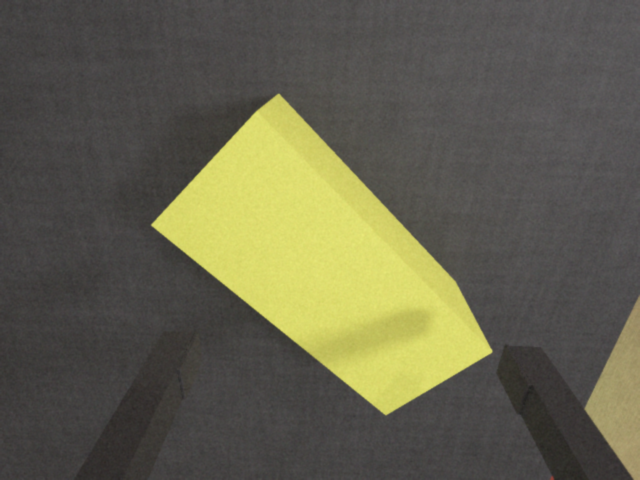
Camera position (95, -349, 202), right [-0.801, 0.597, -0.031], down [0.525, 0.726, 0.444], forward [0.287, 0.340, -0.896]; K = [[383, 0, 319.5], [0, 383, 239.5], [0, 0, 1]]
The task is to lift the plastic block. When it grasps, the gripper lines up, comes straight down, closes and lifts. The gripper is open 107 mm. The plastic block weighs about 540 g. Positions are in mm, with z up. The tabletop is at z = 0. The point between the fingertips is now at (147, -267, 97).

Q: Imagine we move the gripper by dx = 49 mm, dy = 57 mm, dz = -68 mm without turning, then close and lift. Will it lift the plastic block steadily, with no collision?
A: No

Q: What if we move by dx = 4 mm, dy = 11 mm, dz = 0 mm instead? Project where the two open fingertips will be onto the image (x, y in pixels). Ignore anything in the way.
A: (214, 369) and (502, 382)

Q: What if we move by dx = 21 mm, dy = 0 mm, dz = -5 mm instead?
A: (166, 361) and (444, 373)
